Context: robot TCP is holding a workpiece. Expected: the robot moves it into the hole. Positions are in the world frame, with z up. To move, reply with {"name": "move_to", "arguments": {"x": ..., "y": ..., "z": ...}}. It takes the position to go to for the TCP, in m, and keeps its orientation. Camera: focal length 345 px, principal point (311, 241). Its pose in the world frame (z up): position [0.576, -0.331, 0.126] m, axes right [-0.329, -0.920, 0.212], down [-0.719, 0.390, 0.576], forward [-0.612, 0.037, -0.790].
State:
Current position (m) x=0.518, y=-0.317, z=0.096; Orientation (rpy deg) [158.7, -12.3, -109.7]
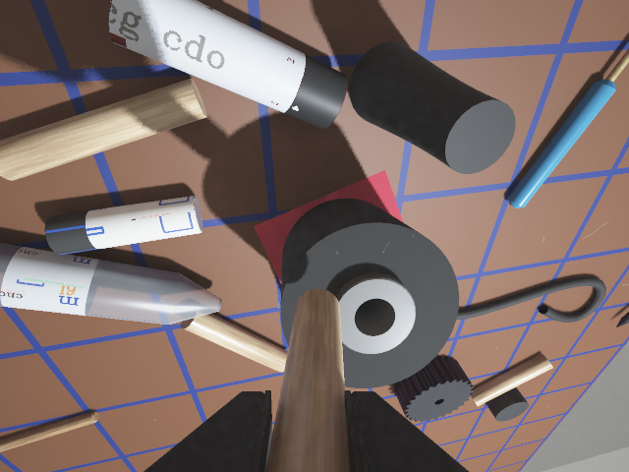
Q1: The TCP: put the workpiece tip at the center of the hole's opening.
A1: {"name": "move_to", "arguments": {"x": 0.504, "y": -0.331, "z": 0.095}}
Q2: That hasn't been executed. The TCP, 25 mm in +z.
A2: {"name": "move_to", "arguments": {"x": 0.518, "y": -0.317, "z": 0.121}}
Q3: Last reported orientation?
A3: [158.7, -12.3, -109.7]
